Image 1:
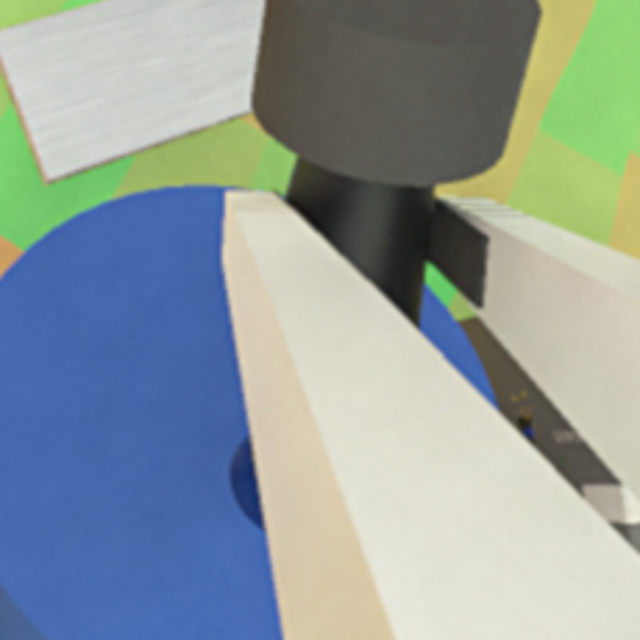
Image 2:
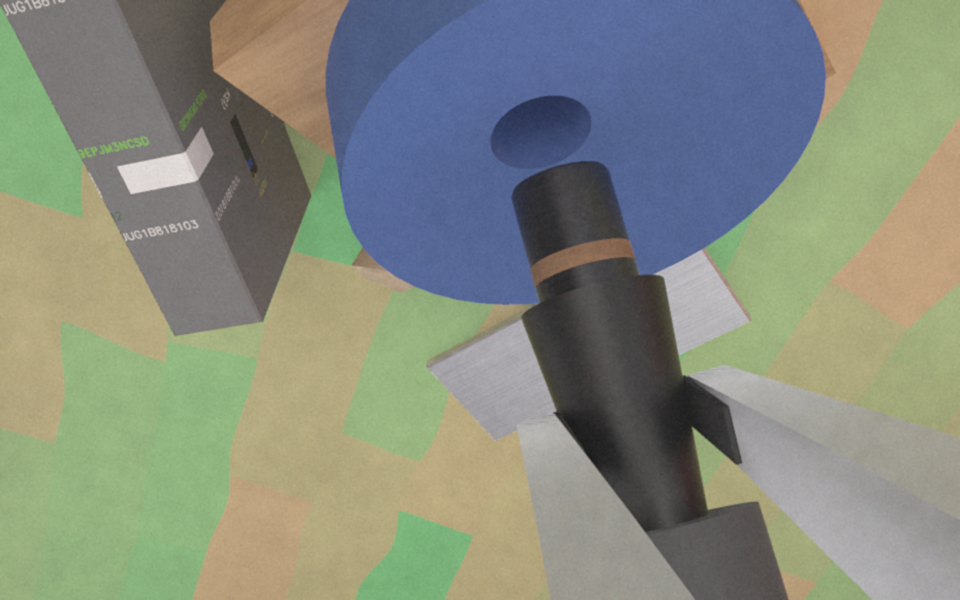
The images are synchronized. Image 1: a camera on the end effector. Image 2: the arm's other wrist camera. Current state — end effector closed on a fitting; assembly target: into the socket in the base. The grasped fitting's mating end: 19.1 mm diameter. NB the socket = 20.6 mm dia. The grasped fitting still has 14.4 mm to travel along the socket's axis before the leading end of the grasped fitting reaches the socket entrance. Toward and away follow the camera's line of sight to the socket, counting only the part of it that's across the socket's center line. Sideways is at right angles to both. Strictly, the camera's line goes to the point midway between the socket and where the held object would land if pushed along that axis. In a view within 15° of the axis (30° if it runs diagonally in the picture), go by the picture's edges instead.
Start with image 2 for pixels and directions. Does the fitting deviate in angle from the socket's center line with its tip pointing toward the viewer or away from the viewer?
Toward
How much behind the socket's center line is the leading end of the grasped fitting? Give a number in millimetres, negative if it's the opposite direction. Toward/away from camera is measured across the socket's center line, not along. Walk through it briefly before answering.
Image 2: tip at (558, 181), socket at (541, 133)
Image 1: tip at (305, 457), socket at (287, 480)
Let g be the gap along the axis, d the offset away from image 2's camera, and s the offset to the right in image 2
s ≈ 0.5 mm
In image 2 it looks 9.5 mm out along the axis: 0.75 g + 0.66 d = 9.5
In image 1 it looks 1.0 mm across the axis (right is positive): -0.64 d - 0.77 s = 1.0
Solving: g = 14.6 mm, d = -2.2 mm
=> -2.2
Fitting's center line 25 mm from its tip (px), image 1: (330, 340)
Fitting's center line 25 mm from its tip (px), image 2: (594, 306)
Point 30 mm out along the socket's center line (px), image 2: (579, 253)
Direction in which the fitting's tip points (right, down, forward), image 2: [-0.24, -0.95, 0.21]
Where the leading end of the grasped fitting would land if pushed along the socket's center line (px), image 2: (541, 126)
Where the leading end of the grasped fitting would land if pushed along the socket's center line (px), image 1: (287, 492)
